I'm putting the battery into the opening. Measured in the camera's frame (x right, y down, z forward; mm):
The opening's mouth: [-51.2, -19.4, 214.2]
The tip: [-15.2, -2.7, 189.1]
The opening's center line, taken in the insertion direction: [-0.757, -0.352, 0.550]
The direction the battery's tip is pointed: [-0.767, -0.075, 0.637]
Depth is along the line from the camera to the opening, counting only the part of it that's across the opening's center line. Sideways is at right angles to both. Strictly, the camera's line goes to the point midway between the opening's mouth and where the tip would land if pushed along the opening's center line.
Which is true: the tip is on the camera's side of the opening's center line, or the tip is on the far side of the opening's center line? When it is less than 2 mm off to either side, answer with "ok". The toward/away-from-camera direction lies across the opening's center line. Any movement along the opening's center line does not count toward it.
ok

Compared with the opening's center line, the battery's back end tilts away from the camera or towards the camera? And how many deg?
8 deg towards

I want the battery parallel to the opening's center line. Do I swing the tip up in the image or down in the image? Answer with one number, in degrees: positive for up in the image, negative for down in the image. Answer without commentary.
15
